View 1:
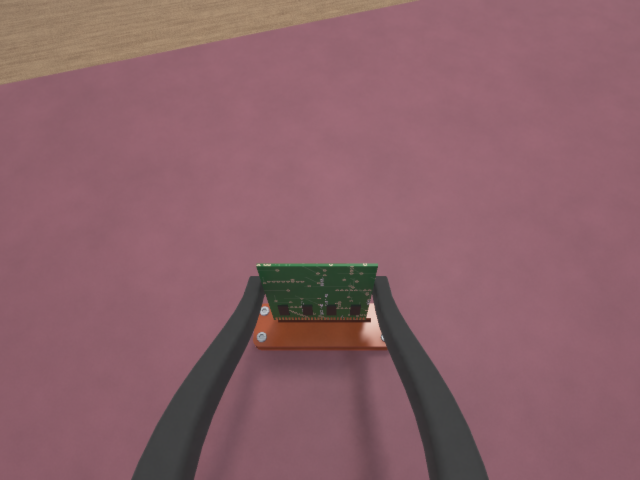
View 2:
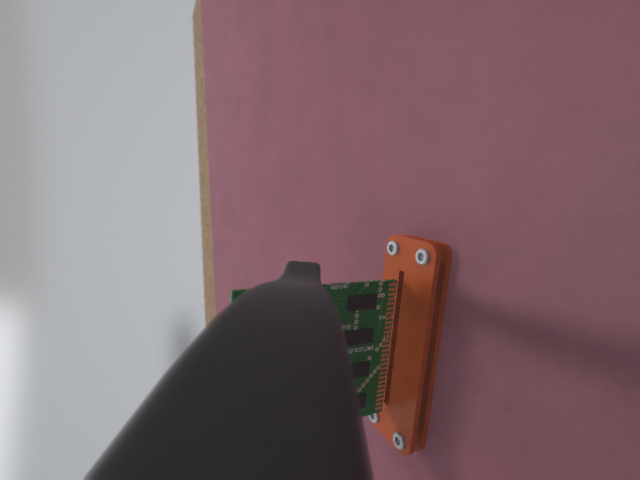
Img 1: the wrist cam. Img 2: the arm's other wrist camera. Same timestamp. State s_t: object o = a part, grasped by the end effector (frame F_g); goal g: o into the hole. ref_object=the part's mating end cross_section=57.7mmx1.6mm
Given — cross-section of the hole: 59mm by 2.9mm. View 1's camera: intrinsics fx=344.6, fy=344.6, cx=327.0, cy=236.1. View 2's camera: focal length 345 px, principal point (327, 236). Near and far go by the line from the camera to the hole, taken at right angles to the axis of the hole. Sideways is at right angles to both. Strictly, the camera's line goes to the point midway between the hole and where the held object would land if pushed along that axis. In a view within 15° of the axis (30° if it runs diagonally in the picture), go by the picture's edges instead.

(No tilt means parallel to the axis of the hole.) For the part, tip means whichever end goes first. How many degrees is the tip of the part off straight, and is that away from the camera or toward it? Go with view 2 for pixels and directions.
2°, toward the camera
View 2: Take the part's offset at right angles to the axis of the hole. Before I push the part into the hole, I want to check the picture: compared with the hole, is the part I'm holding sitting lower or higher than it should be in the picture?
lower
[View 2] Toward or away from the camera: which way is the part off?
Away from the camera
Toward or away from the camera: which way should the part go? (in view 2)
Toward the camera
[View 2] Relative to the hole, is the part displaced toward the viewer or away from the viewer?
Away from the viewer
